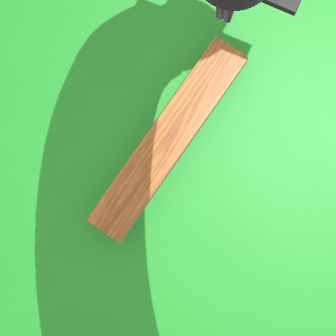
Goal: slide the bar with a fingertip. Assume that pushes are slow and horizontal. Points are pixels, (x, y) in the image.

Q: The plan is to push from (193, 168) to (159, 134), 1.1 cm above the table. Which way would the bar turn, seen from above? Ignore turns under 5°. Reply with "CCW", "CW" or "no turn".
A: CW
